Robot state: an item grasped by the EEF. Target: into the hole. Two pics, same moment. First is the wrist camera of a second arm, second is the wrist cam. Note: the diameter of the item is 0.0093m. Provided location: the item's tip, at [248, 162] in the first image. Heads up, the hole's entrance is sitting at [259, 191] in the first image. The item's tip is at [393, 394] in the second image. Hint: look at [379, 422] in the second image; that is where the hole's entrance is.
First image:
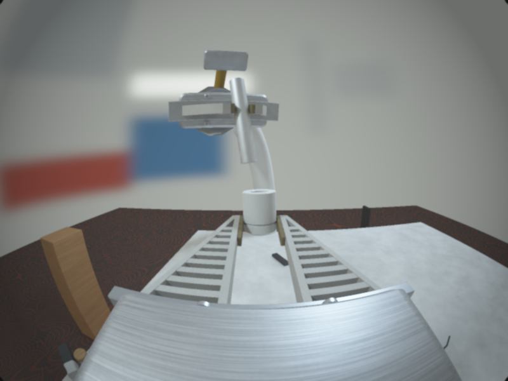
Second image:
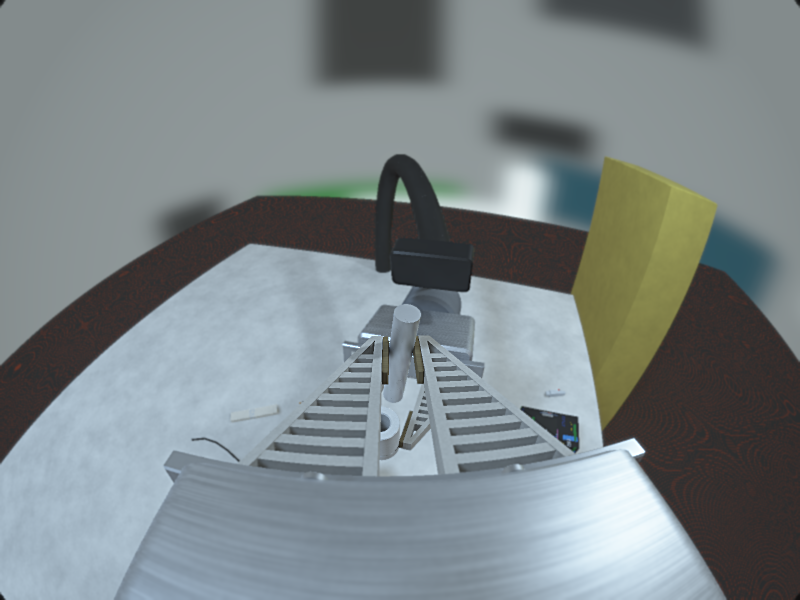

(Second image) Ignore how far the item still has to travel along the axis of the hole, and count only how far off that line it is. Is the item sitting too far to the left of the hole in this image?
No
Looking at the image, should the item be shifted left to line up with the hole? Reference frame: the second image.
Yes
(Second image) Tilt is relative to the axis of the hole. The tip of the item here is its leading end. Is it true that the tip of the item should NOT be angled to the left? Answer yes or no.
yes
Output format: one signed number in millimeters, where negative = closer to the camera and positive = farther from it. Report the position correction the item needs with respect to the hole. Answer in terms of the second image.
-4.4
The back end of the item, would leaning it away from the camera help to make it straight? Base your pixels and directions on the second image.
Yes
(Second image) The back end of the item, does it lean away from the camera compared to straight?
No
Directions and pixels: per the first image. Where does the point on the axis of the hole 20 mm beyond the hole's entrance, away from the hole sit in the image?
[257, 158]
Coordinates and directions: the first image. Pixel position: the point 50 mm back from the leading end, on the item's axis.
[237, 83]
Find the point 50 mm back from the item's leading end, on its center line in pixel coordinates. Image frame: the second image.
[406, 316]
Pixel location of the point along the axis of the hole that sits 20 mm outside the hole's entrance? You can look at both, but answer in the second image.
[377, 399]
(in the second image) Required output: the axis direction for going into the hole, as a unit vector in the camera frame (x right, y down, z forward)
[-0.01, 0.81, 0.59]
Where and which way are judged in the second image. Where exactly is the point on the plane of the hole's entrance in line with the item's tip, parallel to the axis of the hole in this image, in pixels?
[393, 414]
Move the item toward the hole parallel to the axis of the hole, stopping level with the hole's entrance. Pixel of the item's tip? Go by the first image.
[250, 192]
